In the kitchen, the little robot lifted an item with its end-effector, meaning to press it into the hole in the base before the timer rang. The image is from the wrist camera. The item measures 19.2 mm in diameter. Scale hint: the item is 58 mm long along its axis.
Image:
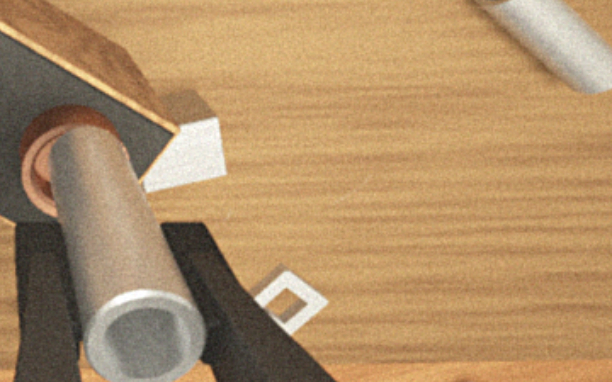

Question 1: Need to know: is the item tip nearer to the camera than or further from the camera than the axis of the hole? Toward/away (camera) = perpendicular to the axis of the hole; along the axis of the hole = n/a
Nearer

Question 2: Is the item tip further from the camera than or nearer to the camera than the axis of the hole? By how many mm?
Nearer, 7.5 mm

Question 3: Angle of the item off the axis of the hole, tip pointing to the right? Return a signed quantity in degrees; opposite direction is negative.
0

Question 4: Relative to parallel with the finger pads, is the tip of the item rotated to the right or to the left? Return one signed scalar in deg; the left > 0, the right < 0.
0
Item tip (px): (86, 162)
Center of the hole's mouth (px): (76, 172)
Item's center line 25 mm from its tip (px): (105, 220)
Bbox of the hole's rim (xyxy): [34, 135, 117, 208]
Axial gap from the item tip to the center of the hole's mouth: 9.2 mm
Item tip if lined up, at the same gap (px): (81, 191)
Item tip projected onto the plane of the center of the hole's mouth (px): (80, 145)
